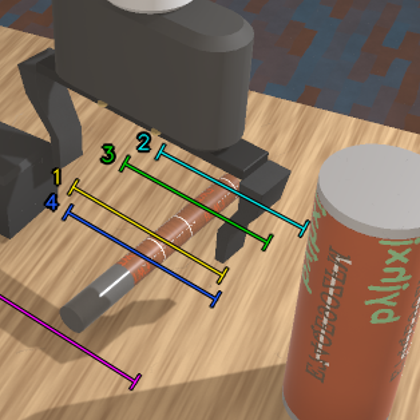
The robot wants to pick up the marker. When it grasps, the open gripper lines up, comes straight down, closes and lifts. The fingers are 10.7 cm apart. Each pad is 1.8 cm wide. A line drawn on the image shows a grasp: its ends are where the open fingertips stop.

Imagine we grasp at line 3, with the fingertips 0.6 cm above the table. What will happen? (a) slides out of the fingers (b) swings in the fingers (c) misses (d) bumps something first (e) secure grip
e
